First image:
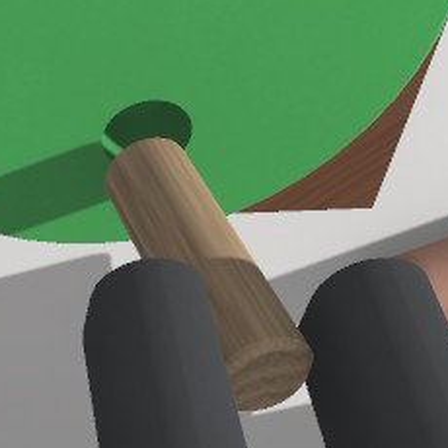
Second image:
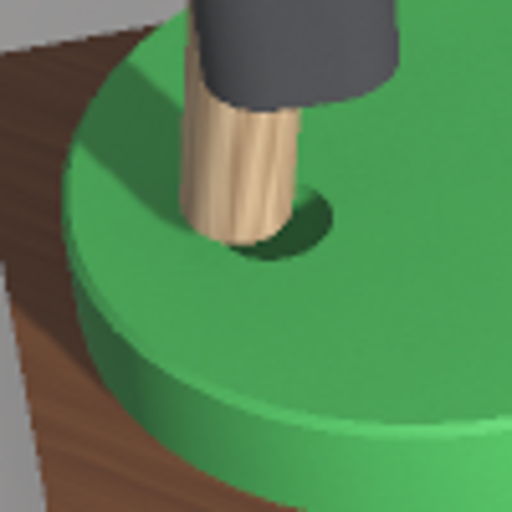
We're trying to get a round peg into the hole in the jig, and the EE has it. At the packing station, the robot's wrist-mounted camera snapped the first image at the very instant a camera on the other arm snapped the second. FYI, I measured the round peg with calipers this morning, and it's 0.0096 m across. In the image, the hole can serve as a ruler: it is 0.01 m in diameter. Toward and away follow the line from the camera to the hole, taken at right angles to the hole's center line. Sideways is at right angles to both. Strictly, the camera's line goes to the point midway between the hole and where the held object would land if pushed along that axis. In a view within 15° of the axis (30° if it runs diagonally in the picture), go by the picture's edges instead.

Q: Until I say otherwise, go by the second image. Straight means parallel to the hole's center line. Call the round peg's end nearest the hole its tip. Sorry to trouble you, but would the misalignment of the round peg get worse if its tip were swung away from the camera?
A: Yes

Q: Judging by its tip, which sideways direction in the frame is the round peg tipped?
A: Left

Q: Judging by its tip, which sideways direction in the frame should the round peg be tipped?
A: Right

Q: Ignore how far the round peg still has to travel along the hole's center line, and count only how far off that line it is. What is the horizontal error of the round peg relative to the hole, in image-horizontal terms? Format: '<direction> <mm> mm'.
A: left 3.1 mm

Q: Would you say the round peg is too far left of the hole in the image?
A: Yes
